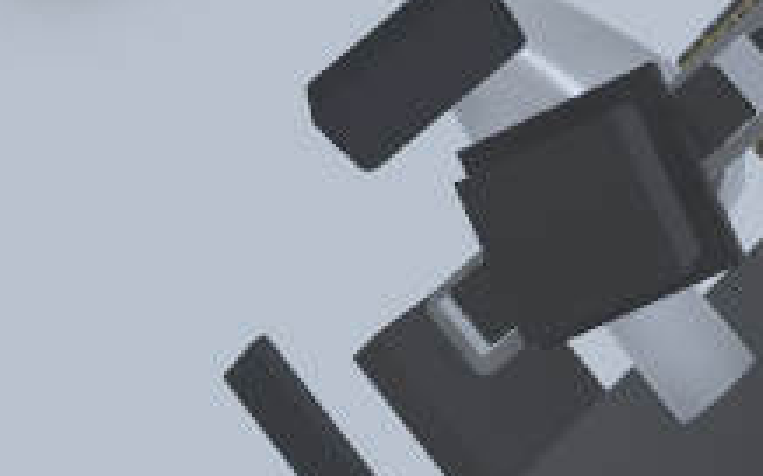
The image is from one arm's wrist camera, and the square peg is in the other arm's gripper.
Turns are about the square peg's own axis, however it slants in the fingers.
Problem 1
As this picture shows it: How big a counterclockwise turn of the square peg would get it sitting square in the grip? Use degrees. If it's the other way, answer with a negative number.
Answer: +17

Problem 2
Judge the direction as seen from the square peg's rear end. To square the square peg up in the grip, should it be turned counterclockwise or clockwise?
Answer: Clockwise

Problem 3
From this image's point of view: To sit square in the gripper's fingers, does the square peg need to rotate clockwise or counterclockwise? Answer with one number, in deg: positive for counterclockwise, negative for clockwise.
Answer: +17

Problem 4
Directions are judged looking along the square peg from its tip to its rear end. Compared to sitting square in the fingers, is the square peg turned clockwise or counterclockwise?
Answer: Clockwise
